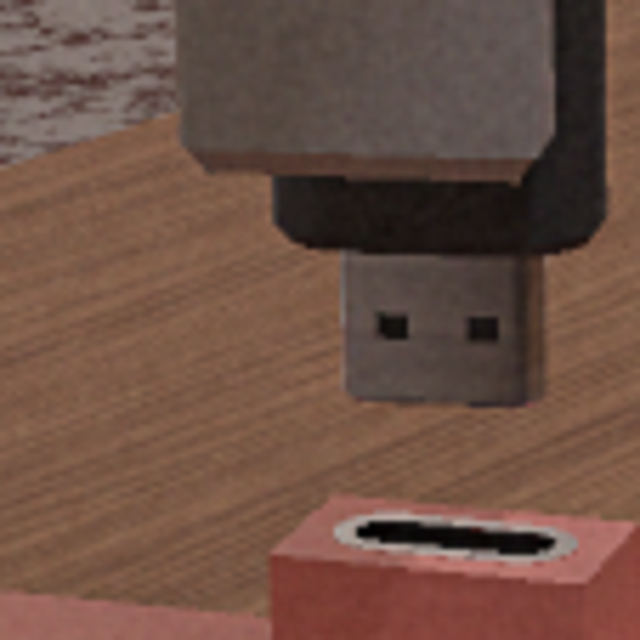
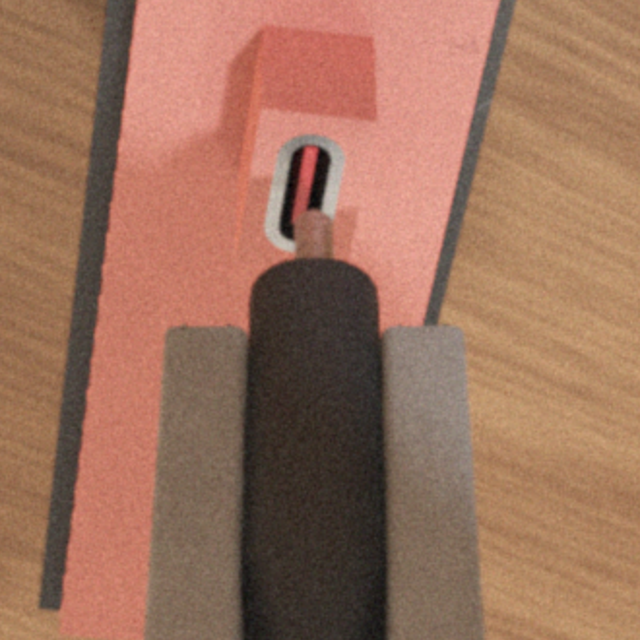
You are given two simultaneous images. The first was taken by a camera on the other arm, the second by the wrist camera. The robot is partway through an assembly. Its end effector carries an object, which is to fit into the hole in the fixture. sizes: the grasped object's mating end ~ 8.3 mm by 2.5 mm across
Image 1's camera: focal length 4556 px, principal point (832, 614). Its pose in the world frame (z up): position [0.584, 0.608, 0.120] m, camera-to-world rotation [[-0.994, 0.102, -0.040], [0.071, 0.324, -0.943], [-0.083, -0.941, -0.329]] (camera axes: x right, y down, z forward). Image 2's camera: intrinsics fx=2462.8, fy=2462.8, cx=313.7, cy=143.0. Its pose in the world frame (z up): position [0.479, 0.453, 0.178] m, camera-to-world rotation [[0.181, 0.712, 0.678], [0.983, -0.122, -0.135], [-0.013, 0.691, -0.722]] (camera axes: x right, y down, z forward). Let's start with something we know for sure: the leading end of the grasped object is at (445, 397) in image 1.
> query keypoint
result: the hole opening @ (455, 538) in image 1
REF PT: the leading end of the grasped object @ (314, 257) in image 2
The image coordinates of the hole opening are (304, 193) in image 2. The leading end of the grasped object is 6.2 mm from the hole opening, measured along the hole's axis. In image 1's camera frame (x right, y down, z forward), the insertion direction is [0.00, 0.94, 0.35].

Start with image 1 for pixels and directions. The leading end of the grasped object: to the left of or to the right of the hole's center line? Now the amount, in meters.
Left, 0.0002 m
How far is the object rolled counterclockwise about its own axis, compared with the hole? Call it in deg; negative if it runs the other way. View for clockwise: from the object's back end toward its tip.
8
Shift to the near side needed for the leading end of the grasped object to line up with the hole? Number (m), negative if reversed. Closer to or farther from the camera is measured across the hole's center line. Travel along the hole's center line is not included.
-0.0006
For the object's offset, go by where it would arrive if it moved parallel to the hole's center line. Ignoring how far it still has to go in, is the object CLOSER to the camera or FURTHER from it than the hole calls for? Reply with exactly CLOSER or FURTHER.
CLOSER
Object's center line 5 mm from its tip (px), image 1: (442, 278)
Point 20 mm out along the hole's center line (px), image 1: (442, 59)
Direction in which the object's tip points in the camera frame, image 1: [0.00, 0.94, 0.35]
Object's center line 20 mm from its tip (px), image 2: (314, 484)
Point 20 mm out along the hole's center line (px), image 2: (303, 406)
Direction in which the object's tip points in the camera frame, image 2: [0.00, -0.62, 0.78]
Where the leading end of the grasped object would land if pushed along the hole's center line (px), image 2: (314, 195)
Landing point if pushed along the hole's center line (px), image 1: (449, 543)
